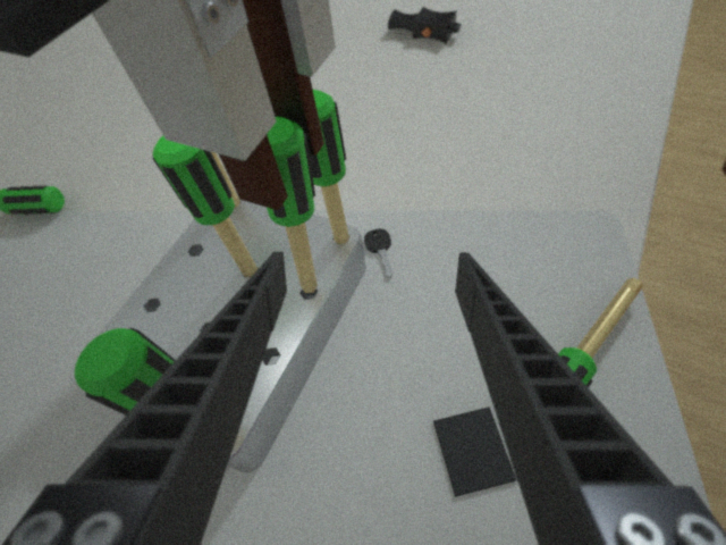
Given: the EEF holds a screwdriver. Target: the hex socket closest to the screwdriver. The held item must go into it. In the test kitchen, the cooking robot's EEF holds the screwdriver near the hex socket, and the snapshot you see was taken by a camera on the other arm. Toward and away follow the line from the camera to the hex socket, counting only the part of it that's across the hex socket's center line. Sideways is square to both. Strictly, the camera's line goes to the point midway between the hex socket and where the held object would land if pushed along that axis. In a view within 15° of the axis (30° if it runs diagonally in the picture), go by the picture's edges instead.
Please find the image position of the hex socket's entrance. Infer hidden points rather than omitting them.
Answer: (308,292)
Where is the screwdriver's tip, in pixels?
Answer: (309,286)
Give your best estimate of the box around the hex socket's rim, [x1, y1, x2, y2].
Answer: [300, 285, 317, 299]
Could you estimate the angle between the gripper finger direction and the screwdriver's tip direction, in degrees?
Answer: 4.3°
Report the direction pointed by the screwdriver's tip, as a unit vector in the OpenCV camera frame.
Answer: [0.00, 0.55, 0.83]
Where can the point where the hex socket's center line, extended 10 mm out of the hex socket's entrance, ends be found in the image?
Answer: (305,283)
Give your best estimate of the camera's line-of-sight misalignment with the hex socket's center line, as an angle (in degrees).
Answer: 32.7°
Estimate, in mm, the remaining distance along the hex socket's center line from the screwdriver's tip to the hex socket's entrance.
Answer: 3 mm
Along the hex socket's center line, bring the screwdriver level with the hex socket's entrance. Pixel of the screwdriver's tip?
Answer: (310,289)
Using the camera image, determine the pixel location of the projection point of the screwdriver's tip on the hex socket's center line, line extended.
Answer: (308,289)
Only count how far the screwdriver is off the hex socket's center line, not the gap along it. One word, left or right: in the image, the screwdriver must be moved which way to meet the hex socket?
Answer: left
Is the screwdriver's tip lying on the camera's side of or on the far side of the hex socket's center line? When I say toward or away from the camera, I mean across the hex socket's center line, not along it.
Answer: far side
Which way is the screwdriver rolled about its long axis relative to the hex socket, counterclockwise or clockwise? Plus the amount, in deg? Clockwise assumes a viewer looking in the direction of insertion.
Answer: counterclockwise, 1.4°
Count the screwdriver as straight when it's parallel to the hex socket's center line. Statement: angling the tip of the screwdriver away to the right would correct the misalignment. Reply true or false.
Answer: true
